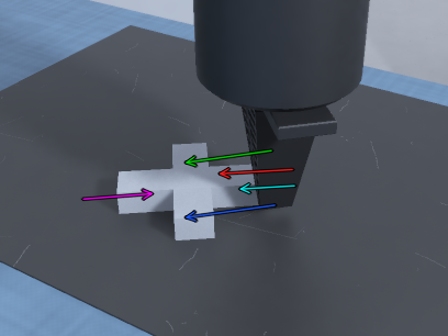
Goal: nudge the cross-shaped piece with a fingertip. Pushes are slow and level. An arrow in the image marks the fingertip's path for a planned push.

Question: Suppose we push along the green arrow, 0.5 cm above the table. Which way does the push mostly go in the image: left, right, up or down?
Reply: left

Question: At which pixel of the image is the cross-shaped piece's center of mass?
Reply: (191, 188)

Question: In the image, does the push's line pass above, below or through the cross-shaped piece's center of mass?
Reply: Above it

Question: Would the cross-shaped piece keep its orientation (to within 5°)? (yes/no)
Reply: no
